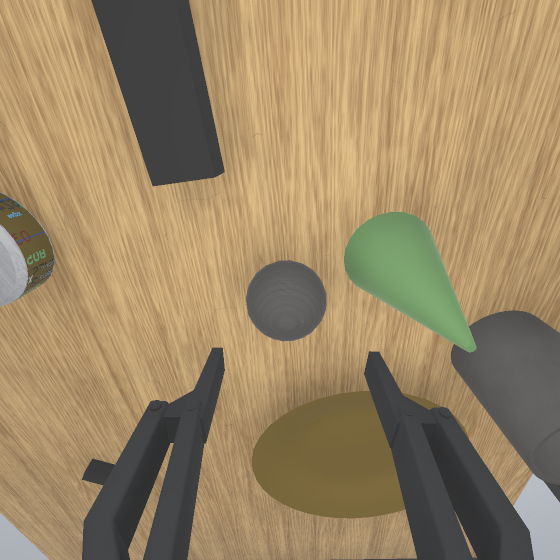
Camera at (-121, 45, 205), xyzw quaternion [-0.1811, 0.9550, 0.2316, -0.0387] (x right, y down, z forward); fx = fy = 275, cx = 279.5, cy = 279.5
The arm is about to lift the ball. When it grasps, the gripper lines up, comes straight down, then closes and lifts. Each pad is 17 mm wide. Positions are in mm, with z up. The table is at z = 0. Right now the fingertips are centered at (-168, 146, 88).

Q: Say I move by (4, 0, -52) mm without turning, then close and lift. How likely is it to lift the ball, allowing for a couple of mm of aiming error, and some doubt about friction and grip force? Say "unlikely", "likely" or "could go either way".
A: likely
